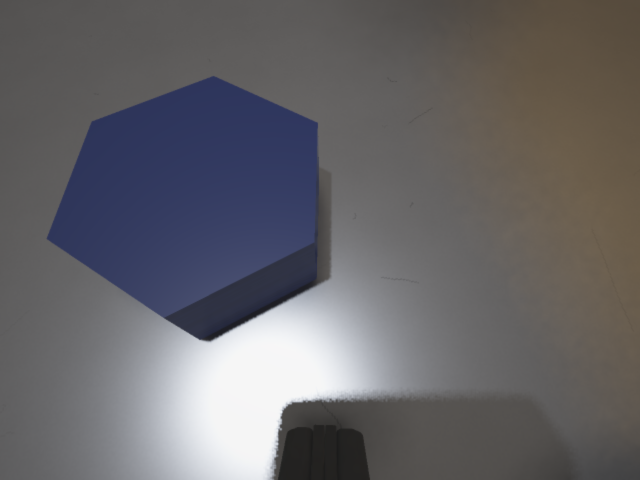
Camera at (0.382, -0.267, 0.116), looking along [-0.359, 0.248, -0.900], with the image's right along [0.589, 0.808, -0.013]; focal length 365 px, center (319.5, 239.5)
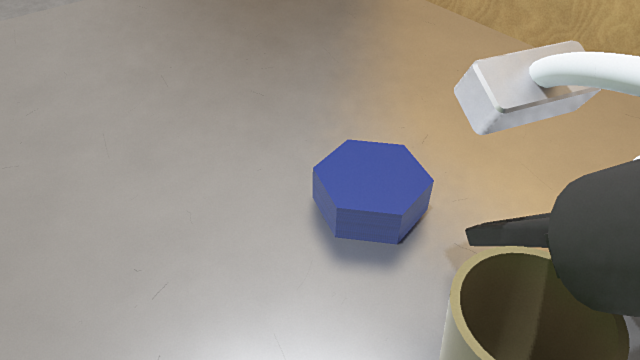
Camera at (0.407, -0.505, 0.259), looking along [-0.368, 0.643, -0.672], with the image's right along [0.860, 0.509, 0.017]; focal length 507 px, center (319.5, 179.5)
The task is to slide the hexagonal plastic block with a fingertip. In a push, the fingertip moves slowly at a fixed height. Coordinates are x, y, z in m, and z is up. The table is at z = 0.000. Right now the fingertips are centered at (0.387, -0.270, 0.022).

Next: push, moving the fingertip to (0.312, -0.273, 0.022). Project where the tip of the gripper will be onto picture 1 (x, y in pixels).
(166, 219)

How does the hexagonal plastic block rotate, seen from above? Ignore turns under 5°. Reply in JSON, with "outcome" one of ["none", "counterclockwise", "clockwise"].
{"outcome": "clockwise"}

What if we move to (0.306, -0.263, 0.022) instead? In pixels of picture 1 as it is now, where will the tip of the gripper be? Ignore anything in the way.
(187, 188)
